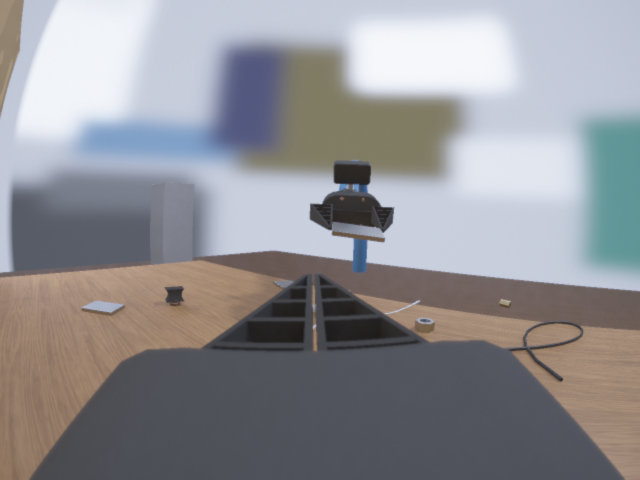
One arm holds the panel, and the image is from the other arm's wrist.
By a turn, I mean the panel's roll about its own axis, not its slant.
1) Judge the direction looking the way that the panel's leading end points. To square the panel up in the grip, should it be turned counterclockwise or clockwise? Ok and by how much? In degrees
5° clockwise
